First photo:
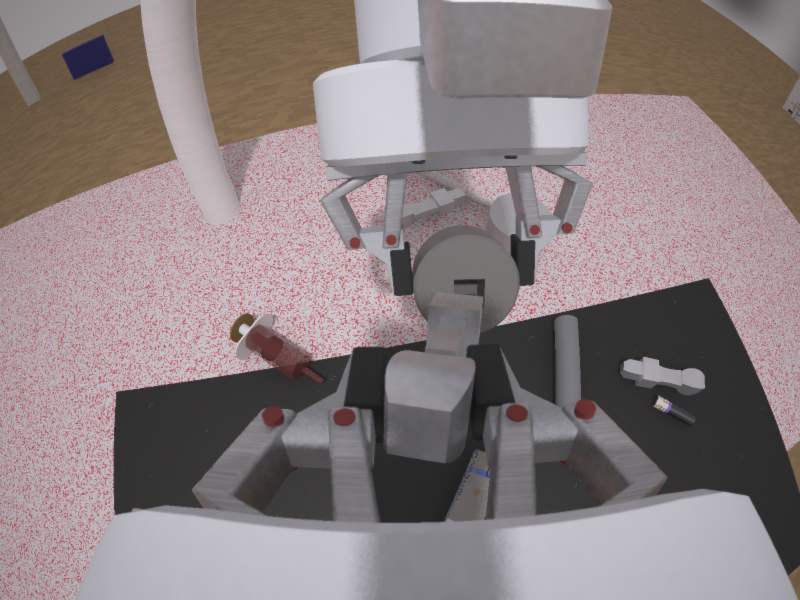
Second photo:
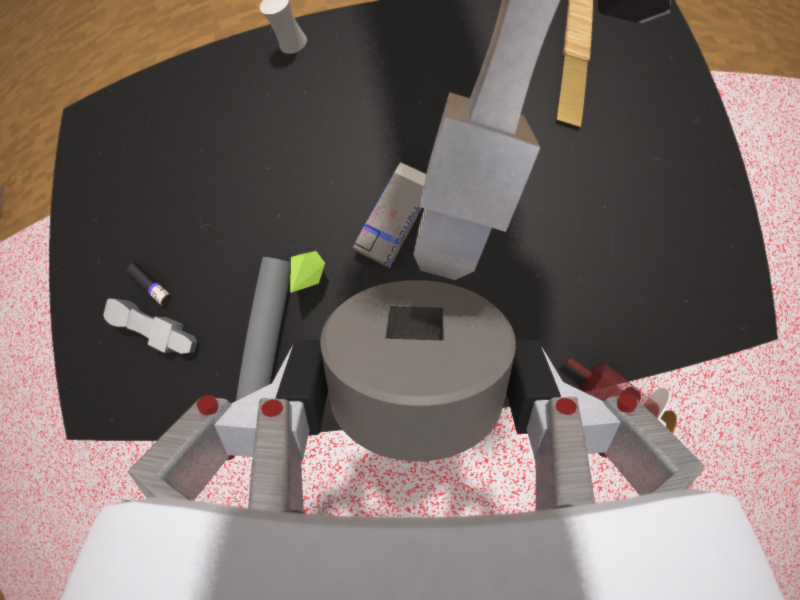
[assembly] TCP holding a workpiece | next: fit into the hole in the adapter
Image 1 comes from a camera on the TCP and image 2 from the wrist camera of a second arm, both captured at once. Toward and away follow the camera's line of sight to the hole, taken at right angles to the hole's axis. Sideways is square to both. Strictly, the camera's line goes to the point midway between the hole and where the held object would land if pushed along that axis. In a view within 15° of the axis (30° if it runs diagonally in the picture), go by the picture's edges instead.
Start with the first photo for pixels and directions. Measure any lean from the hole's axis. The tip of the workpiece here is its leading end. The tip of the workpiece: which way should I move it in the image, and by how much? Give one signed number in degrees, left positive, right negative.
10°
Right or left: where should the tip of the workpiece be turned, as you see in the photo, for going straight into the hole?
left
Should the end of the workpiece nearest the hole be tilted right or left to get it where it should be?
left
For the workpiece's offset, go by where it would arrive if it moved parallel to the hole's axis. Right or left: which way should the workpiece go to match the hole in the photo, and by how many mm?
Right, 4.6 mm
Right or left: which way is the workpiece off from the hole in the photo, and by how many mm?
Left, 4.6 mm
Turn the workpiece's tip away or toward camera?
toward
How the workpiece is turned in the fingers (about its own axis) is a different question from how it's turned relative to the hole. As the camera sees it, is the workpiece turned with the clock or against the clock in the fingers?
with
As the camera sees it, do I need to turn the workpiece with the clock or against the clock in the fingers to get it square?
against
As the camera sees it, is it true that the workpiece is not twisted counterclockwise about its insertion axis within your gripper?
Yes
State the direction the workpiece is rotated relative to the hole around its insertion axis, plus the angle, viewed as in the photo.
clockwise, 3°
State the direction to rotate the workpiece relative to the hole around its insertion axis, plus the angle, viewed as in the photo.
counterclockwise, 3°
